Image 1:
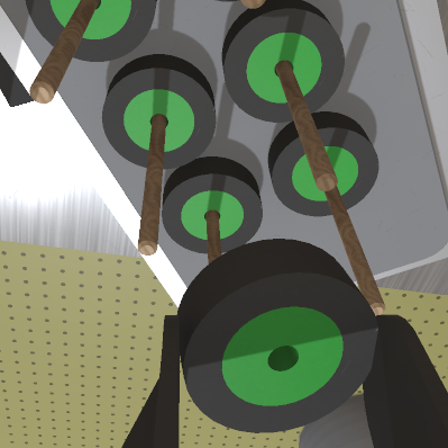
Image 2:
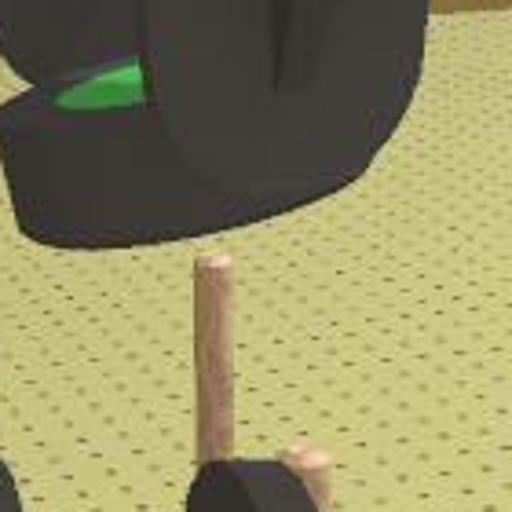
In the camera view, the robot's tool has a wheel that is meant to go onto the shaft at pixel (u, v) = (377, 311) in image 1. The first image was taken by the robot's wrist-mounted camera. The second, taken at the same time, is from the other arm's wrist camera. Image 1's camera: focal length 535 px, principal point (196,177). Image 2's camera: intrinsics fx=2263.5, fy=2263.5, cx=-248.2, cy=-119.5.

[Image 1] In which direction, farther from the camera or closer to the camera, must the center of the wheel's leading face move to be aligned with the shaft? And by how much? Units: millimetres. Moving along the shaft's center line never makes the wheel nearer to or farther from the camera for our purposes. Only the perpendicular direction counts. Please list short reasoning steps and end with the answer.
Image 1: leading end at (264,315), shaft at (377,311)
Image 2: leading end at (196,194), shaft at (213,254)
Let g be the gap along the axis, d the offset away from image 1's camera, and s the offset to the right in image 1
s ≈ -20.4 mm
In image 1 it looks -4.6 mm out along the axis: 0.78 g + 0.63 d + 0.07 s = -4.6
In image 2 it looks -1.4 mm across the axis (right is positive): 0.69 d - 0.72 s = -1.4
Solving: g = 14.8 mm, d = -23.3 mm
So: 23.3 mm farther

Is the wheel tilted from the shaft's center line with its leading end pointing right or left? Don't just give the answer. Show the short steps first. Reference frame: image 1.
Leading end at (264,315)
10 mm back along its center line: (282,356)
If it were straight, that would be at (272,365)
The difference has a component of 12.2 px right
At about 6.44 px/mm, that's 12.2 / 6.44 = 1.9 mm
Its tail end leans asin(1.9 / 10) = 11° that way, so its leading end points left
So: left

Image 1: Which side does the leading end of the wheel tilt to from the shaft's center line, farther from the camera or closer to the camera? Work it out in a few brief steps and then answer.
If it were straight, the wheel would be seen about 49° from end-on
It's seen about 41° from end-on
Its tail end leans 49 - 41 = 8° closer to the camera, so its leading end points farther from the camera
So: farther
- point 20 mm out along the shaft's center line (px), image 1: (410,396)
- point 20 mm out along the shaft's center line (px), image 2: (211,57)
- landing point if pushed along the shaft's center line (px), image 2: (198,360)
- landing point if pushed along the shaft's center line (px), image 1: (255,256)

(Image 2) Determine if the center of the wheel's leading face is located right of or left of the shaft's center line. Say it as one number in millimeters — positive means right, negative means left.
-1.5

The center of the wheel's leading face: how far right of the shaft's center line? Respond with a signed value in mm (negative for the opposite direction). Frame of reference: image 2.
-1.5
